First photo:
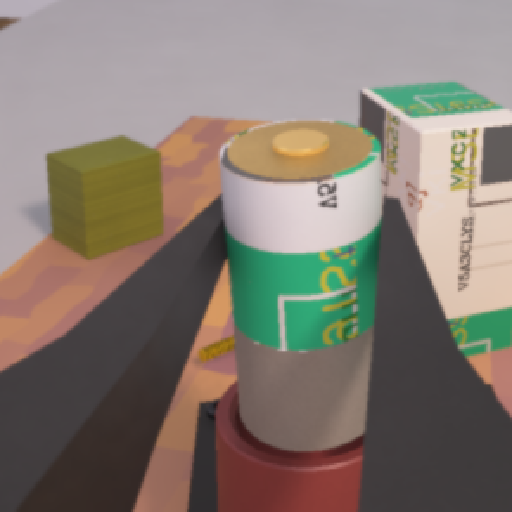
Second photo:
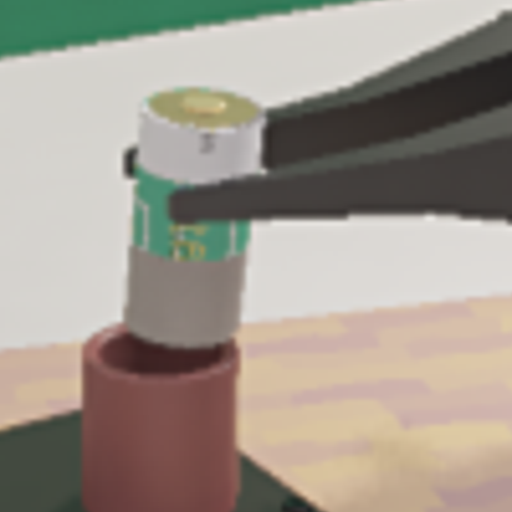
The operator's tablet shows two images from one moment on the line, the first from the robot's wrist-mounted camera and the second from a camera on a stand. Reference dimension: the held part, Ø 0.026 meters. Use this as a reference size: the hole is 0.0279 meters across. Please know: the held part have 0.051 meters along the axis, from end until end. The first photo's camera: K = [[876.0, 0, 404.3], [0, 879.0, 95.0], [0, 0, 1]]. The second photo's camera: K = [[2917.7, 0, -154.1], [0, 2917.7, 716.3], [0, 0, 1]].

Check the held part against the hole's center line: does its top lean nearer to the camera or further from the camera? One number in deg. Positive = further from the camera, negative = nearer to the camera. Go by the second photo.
-1

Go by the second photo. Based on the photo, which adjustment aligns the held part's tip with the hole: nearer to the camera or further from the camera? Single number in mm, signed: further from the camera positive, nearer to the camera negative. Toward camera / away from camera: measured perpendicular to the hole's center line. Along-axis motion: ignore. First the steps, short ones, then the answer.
The second photo: lower end at [181, 323], hole at [160, 348]
The first photo: lower end at [312, 401], hole at [310, 406]
Let g be the gap along the axis, d the offset away from the second photo's camera, and s the offset to the right in the second photo
s ≈ 4.6 mm
In the second photo it looks 5.4 mm out along the axis: 0.91 g + 0.4 d = 5.4
In the first photo it looks 0.4 mm across the axis (right is positive): 0.89 d - 0.45 s = 0.4
Solving: g = 4.7 mm, d = 2.8 mm
Answer: -2.8

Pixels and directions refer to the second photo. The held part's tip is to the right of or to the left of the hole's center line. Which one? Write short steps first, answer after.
Lower end at [181, 323], hole at [160, 348]
Gap along the axis ≈ 4.7 mm
Pushed straight in, it lands at [181, 342]
Its miss has a component of 20.9 px to the right
Scale that way ≈ 4.53 px/mm
Offset = 20.9 / 4.53 = 4.6 mm
Answer: right

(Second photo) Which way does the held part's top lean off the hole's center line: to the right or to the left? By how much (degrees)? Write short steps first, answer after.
Lower end at [181, 323]
50 mm back along its center line: [202, 107]
If it were straight, that would be at [183, 105]
The difference has a component of 18.7 px to the right
At about 4.73 px/mm, that's 18.7 / 4.73 = 4.0 mm
Its top leans asin(4.0 / 50) = 5° that way, so its lower end points to the left
Answer: right, 5°
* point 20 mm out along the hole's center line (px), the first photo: [311, 310]
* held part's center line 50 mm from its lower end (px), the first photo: [300, 146]
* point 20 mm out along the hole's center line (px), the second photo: [160, 263]
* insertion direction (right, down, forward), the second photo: [0.05, 0.86, 0.51]
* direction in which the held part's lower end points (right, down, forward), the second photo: [-0.03, 0.85, 0.53]
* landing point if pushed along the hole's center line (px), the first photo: [312, 423]

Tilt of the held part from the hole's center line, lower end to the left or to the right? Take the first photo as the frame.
right

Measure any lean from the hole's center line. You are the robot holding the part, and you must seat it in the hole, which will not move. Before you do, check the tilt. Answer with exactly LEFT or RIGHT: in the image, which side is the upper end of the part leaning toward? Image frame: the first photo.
LEFT
